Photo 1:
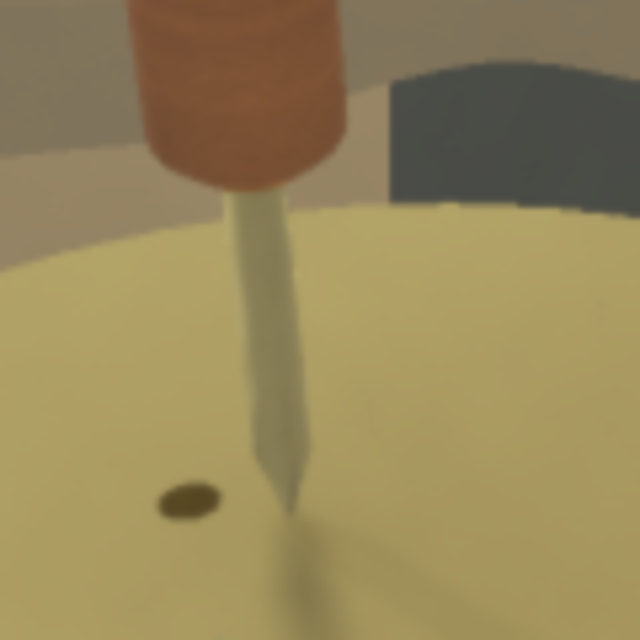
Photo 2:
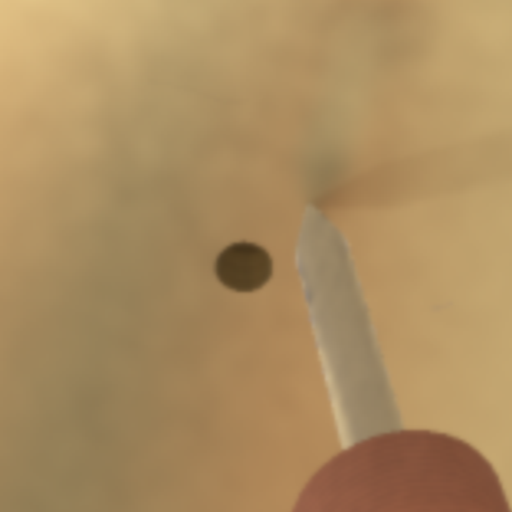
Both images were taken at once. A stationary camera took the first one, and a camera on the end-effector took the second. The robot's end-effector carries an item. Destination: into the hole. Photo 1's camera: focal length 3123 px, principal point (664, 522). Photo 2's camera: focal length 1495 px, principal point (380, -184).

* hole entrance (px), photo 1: (189, 501)
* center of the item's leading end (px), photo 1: (289, 511)
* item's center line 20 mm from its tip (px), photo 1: (263, 274)
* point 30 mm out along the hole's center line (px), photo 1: (111, 97)
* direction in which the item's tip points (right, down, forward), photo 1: [0.00, 0.71, 0.70]
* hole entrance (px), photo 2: (243, 267)
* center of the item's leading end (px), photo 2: (309, 207)
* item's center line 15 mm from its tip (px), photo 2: (344, 333)
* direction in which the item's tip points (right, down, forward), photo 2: [-0.19, -0.29, 0.94]
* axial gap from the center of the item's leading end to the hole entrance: 0.2 mm
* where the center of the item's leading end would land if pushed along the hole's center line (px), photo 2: (309, 205)
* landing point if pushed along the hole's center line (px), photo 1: (289, 513)

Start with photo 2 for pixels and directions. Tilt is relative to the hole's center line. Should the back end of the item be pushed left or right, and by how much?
Left, 9°

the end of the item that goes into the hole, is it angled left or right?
left

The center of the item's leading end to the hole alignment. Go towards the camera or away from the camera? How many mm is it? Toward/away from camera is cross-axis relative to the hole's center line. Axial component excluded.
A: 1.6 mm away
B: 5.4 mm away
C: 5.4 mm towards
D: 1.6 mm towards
B

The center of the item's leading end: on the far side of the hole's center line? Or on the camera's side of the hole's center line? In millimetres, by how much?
5.4 mm to the camera's side

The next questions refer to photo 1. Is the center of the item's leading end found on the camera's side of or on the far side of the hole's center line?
camera's side

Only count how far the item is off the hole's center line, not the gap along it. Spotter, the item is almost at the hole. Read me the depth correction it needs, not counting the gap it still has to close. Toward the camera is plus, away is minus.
-3.3 mm
